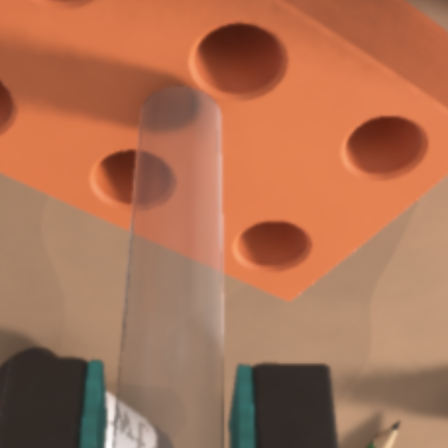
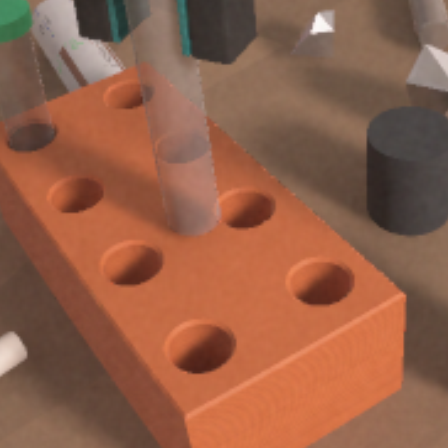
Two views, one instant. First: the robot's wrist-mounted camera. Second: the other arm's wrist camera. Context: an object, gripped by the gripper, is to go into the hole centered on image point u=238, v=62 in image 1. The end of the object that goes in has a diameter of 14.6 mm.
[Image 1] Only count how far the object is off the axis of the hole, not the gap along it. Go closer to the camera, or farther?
Closer.
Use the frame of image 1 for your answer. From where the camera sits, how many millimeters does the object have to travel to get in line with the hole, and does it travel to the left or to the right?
10.5 mm, to the right
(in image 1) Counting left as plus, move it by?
-10.5 mm
